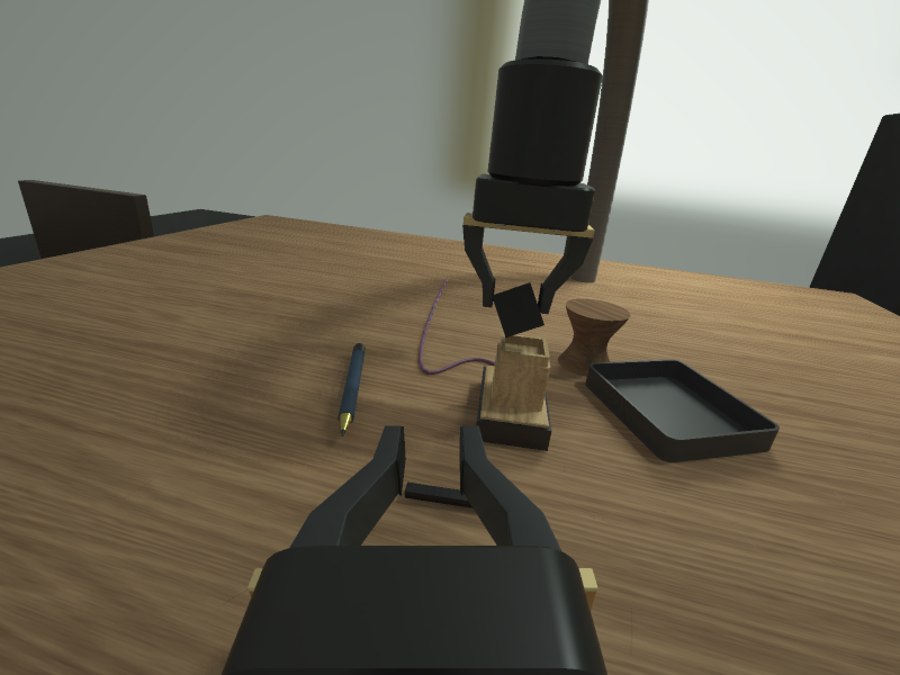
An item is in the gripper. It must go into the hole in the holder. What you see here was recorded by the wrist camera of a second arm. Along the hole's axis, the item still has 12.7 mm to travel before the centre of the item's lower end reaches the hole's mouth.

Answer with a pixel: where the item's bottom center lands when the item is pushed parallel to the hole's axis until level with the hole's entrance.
[522, 346]
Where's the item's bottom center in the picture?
[524, 331]
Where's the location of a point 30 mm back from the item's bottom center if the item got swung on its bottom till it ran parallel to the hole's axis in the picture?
[531, 292]
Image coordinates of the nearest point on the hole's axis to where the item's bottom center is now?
[526, 329]
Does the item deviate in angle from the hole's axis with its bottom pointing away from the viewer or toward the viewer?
Toward
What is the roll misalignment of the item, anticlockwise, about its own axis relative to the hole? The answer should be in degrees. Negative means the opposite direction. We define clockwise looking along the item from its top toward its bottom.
0
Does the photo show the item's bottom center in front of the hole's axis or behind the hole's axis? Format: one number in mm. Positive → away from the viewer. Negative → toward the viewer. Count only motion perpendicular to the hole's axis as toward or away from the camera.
-4.5
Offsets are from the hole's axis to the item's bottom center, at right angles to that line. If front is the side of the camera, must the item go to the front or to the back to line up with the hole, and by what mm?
To the back, 4.5 mm.
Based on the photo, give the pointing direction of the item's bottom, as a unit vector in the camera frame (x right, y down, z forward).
[0.31, 0.95, -0.02]
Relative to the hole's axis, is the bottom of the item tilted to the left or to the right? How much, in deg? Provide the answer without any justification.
Right, 27°
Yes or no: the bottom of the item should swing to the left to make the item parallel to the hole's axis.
Yes
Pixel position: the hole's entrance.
[524, 344]
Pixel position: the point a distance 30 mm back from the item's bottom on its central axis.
[512, 292]
